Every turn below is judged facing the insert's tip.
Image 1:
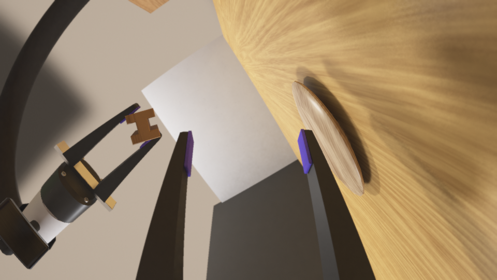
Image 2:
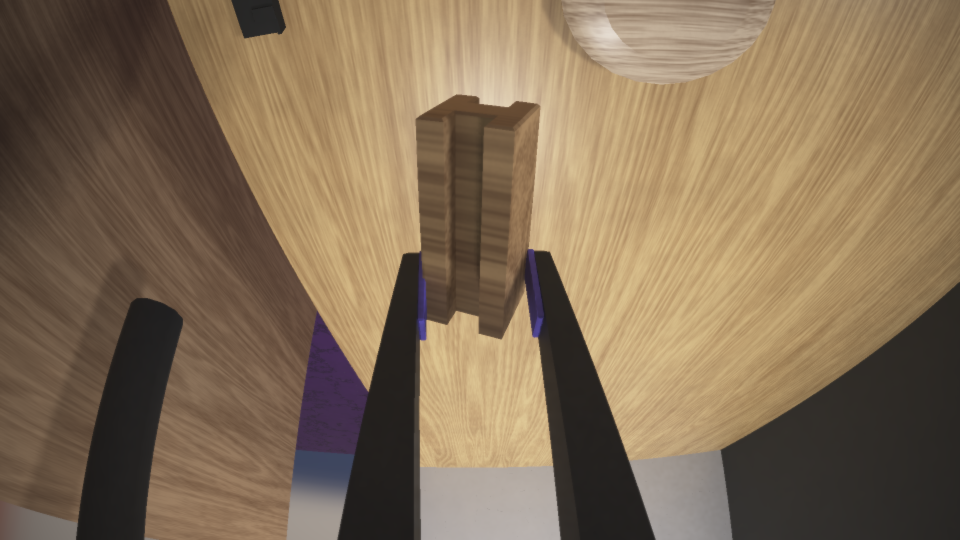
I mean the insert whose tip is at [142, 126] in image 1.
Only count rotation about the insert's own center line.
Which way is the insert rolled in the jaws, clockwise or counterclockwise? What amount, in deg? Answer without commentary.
24° clockwise
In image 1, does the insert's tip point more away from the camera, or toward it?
Toward
